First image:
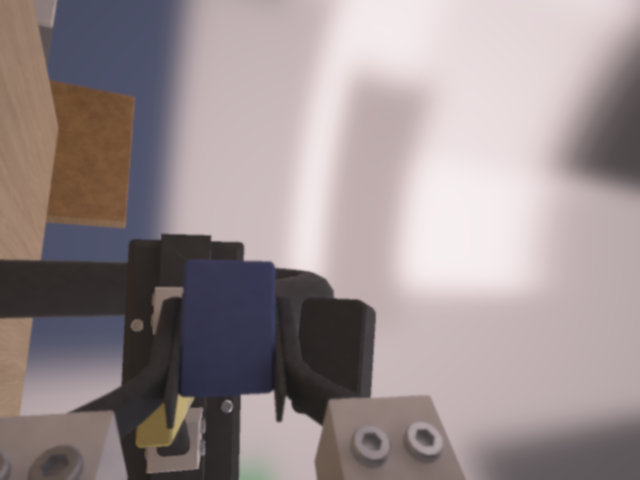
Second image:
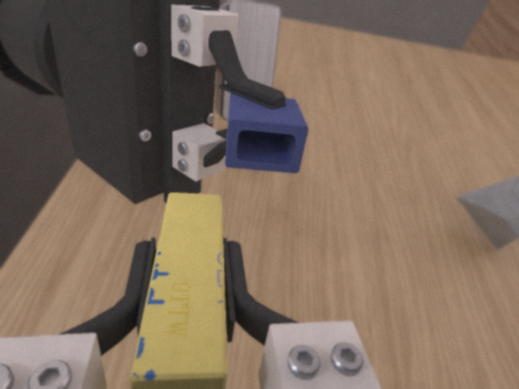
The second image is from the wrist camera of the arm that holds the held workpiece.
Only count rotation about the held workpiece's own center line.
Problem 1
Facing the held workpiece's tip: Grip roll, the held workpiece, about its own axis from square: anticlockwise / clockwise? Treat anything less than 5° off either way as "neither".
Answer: neither
